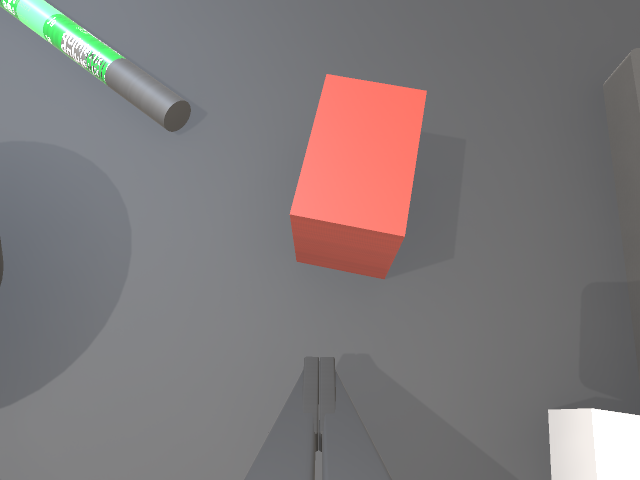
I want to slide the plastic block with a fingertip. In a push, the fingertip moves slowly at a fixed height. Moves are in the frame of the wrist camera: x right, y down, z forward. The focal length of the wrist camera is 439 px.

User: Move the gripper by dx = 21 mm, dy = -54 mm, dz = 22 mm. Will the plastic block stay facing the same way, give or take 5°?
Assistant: No.
